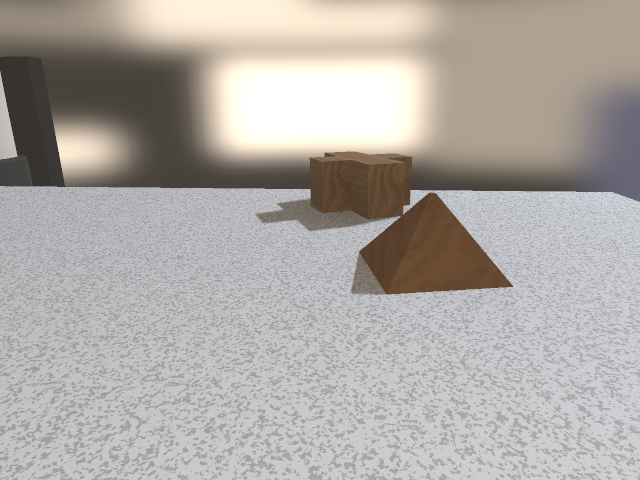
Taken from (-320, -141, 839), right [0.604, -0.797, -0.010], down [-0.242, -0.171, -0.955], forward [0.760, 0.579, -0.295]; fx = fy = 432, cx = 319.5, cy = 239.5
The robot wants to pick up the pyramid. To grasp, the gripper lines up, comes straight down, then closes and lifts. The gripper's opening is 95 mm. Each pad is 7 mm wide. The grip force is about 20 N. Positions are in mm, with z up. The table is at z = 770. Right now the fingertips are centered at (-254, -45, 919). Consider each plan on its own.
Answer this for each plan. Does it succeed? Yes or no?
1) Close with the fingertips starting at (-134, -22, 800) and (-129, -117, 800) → No
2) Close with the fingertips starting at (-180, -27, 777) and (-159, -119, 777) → No
